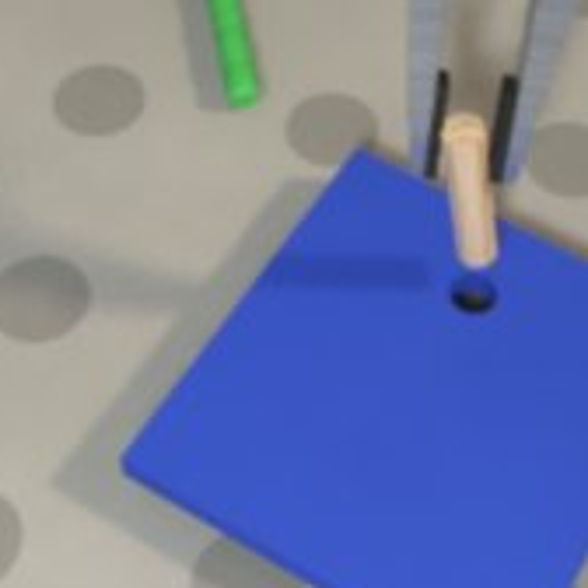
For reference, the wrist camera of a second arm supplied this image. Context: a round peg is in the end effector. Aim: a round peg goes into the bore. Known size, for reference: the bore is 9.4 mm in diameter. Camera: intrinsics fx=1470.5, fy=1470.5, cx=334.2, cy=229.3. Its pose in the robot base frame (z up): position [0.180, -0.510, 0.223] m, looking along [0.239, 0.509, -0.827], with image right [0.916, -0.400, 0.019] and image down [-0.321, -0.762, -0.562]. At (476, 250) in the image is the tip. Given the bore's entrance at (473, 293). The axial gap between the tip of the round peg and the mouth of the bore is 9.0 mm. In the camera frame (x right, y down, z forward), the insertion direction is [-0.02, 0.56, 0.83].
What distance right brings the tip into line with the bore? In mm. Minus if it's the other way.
0.7
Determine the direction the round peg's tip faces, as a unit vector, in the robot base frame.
[0.15, -0.06, -0.99]
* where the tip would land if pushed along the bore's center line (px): (472, 275)
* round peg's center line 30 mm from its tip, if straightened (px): (493, 155)
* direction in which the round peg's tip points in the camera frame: [0.14, 0.55, 0.82]
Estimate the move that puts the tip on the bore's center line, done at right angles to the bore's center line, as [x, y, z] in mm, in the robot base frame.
[-1.7, -3.6, 0.0]
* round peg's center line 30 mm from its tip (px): (466, 157)
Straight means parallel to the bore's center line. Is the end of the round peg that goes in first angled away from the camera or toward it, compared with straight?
away
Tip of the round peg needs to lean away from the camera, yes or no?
No
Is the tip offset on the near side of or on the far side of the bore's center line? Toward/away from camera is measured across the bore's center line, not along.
far side
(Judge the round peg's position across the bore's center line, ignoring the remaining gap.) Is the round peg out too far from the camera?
Yes
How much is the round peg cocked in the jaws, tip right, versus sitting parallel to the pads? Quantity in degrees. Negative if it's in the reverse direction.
11
